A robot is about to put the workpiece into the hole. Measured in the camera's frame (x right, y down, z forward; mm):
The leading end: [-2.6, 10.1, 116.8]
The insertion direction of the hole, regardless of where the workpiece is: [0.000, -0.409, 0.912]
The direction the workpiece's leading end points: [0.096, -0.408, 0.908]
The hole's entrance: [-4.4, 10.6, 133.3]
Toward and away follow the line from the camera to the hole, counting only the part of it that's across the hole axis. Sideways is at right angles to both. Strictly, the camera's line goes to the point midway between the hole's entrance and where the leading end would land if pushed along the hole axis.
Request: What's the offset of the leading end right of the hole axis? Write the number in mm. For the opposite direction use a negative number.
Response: 1.4
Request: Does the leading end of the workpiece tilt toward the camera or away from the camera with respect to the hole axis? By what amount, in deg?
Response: 0°
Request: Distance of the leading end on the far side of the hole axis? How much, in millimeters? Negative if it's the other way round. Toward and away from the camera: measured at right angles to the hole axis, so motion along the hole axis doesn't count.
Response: -7.3
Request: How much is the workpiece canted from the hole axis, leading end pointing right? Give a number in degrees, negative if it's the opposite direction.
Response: 6
